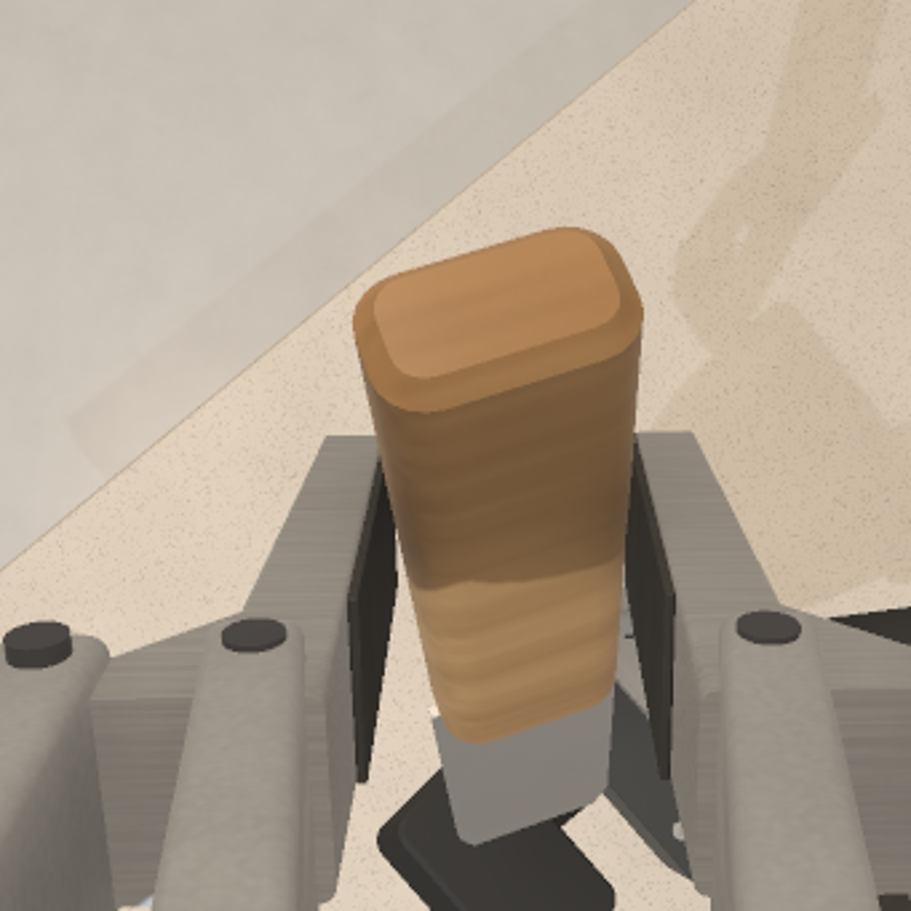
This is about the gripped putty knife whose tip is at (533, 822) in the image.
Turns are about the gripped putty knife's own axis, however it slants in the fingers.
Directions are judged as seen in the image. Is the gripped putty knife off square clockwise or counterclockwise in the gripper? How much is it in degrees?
Counterclockwise, 18.5 deg
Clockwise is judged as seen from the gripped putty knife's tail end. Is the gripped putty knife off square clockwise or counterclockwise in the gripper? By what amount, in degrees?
Counterclockwise, 18.5 deg
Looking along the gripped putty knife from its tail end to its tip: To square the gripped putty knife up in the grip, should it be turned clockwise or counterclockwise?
Clockwise
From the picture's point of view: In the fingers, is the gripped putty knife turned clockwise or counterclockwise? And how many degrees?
Counterclockwise, 18.5 deg
